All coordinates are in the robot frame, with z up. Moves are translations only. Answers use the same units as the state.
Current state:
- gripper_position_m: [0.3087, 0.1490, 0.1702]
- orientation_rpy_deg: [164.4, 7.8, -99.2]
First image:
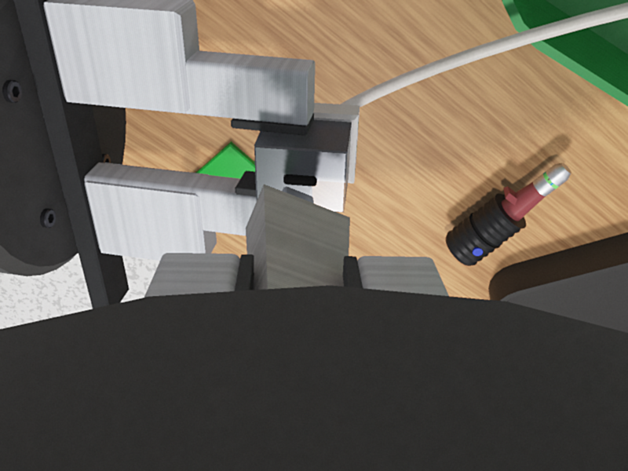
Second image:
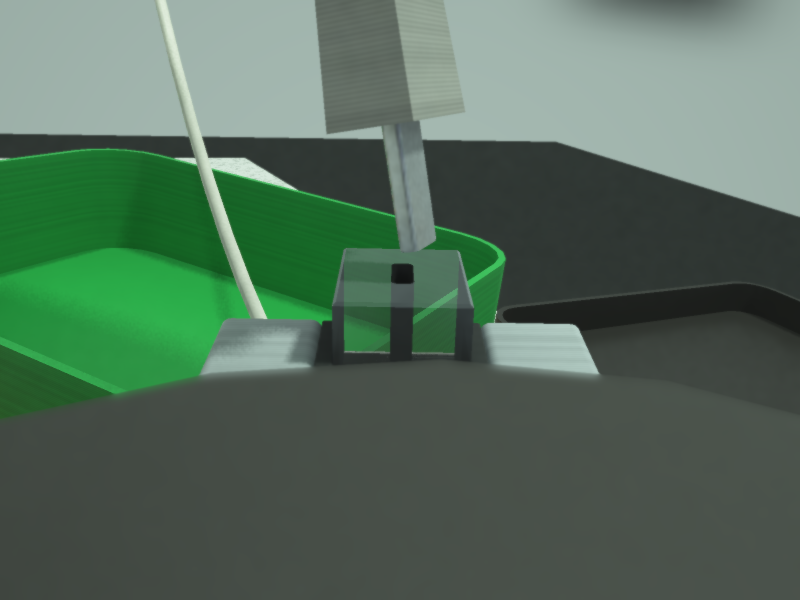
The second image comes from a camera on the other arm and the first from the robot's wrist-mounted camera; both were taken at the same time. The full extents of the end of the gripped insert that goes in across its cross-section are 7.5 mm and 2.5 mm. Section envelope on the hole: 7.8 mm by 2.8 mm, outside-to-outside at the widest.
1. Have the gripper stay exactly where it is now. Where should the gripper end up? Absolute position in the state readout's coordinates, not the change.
[0.3087, 0.1490, 0.1702]
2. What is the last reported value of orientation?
[164.4, 7.8, -99.2]
